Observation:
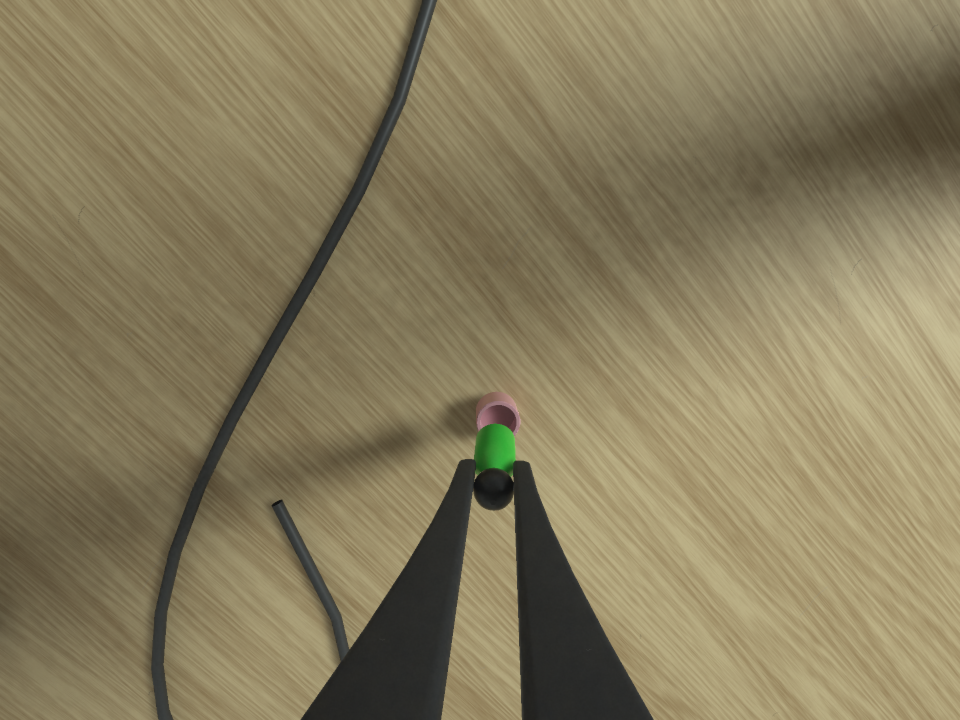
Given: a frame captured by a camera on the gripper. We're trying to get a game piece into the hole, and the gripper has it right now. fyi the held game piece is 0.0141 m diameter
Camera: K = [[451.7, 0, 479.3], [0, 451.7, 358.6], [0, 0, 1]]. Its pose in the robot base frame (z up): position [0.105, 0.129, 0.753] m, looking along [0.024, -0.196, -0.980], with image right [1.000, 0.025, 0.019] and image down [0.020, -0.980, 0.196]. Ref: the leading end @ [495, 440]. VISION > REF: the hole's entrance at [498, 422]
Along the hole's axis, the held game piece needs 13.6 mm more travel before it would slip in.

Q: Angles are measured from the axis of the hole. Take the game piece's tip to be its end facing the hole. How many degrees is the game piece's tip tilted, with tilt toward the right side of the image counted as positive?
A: 6°
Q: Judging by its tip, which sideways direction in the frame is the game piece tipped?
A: Right
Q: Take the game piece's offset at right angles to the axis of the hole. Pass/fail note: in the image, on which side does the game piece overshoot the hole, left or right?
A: Left
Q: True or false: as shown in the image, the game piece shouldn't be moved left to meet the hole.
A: True
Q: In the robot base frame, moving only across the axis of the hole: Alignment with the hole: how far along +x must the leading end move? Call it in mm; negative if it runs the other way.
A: 1.8
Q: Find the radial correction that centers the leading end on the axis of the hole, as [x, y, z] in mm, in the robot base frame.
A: [1.8, 1.9, 0.0]
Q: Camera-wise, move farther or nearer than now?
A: Nearer
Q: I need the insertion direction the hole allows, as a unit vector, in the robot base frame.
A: [0.00, 0.00, -1.00]
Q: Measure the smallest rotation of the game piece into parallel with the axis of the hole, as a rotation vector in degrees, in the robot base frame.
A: [-11, 4, 0]
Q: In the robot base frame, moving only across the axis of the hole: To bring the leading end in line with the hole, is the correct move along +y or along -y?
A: +y
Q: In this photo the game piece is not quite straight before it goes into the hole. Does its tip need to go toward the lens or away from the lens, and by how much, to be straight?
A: Away from the lens, 10°
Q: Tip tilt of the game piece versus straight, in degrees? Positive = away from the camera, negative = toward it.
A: -10°
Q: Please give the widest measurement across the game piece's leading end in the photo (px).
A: 36 px
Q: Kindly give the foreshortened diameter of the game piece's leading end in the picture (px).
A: 31 px
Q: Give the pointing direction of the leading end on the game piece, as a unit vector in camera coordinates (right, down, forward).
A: [0.05, -0.37, 0.93]
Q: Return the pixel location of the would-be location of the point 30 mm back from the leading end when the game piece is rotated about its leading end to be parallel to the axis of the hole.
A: [500, 477]
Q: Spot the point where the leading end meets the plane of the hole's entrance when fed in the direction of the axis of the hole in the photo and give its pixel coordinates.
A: [493, 427]
